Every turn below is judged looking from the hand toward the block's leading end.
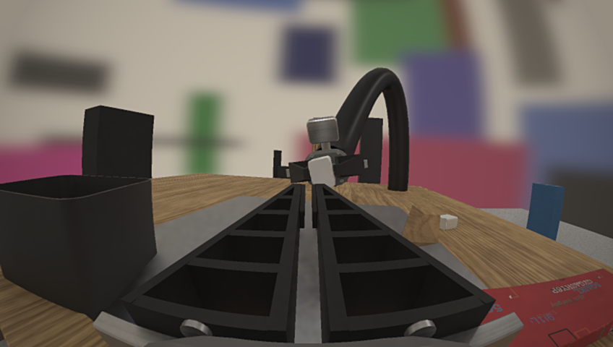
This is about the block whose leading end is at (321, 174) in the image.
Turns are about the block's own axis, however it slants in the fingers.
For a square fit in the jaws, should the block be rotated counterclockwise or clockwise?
counterclockwise
